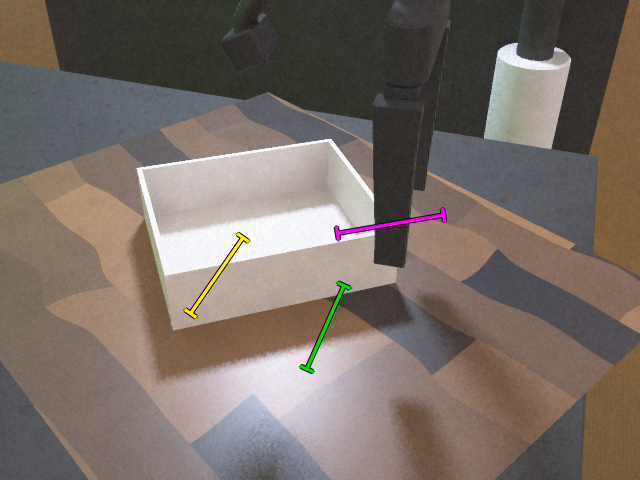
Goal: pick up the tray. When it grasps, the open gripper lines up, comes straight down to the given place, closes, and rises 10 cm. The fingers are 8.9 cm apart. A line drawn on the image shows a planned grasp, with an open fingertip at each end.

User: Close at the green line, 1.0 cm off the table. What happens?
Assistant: A finger hits the tray on the way in.
